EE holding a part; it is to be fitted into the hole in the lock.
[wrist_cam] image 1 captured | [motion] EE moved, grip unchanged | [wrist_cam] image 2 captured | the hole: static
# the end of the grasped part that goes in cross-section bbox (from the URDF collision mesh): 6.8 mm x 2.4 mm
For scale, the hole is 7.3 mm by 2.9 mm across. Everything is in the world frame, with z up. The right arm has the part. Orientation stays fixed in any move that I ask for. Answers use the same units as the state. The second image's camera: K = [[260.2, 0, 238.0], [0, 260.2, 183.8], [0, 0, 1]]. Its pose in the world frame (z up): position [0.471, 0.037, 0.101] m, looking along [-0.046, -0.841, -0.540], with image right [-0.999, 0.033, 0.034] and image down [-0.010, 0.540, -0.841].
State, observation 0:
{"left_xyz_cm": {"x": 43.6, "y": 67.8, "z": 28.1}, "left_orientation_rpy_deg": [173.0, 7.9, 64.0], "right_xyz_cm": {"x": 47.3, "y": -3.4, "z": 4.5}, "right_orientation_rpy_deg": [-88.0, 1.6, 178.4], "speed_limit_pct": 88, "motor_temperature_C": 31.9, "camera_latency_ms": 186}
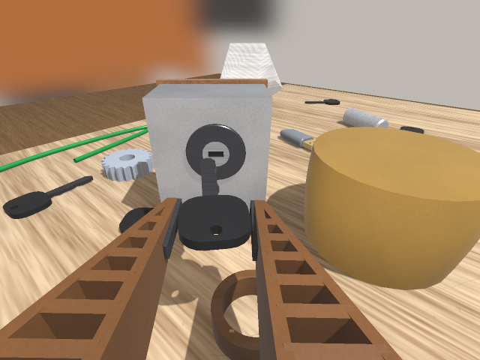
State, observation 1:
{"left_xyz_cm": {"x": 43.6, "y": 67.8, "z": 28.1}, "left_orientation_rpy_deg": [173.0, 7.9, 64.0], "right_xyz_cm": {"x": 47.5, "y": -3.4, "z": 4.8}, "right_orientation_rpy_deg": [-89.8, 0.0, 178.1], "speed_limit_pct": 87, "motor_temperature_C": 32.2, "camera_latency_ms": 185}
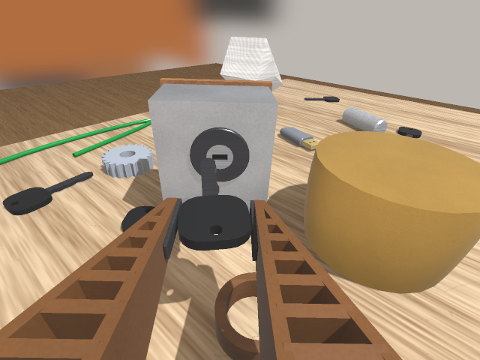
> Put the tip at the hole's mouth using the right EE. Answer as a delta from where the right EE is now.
{"x": -0.5, "y": -0.8, "z": -0.2}

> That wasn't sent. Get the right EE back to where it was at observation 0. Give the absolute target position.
{"x": 47.3, "y": -3.4, "z": 4.5}

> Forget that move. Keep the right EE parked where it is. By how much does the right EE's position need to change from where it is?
{"x": 0.0, "y": 0.0, "z": 0.0}
